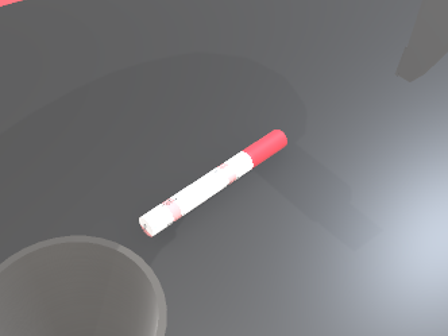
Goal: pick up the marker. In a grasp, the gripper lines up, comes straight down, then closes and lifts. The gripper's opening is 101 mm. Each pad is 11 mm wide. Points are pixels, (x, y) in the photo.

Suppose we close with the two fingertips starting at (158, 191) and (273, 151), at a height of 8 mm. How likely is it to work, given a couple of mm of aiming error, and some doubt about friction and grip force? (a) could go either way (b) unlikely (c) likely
b
